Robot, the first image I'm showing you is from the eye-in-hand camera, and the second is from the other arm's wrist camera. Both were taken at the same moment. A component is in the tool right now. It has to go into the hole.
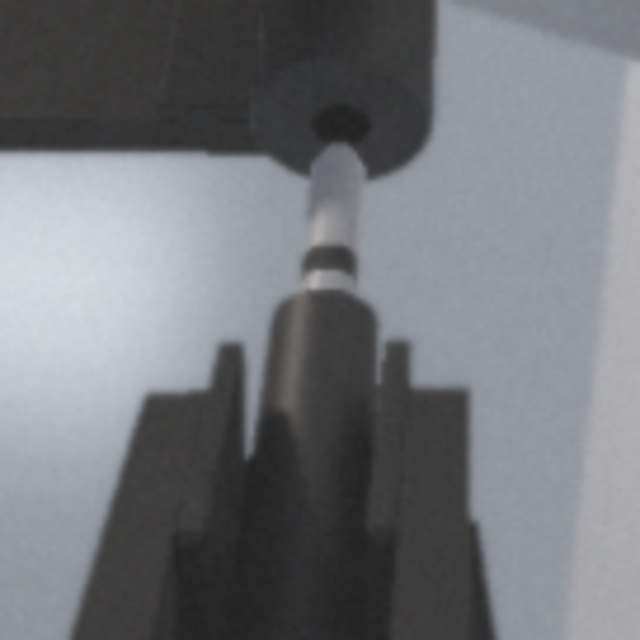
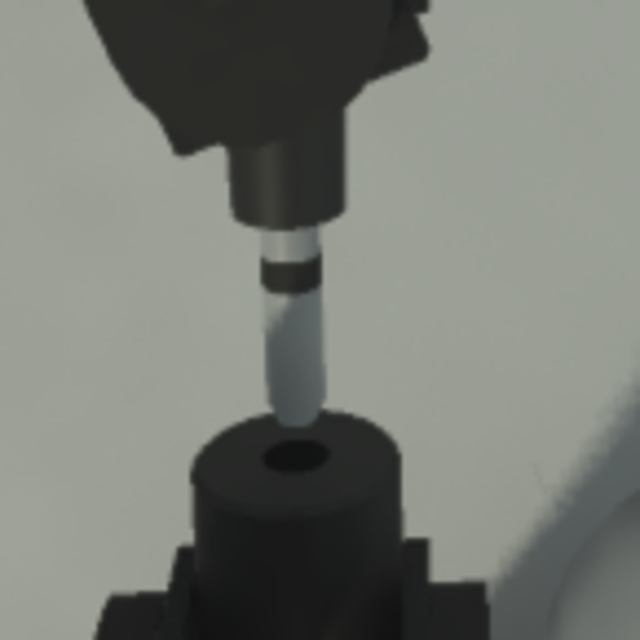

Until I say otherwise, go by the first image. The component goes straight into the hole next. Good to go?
Yes. It's lined up and straight, so slide it straight in.
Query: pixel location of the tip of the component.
[339, 155]
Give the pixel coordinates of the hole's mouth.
[341, 125]
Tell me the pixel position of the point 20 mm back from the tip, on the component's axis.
[316, 424]
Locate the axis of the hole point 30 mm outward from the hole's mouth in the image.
[306, 546]
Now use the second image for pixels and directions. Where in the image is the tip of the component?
[297, 418]
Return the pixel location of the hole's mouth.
[296, 455]
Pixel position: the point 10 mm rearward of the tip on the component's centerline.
[291, 258]
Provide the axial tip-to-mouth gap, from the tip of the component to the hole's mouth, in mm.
2.4
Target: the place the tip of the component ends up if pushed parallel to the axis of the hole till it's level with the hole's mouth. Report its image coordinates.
[298, 455]
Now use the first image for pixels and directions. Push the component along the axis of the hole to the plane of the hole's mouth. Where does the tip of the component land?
[341, 127]
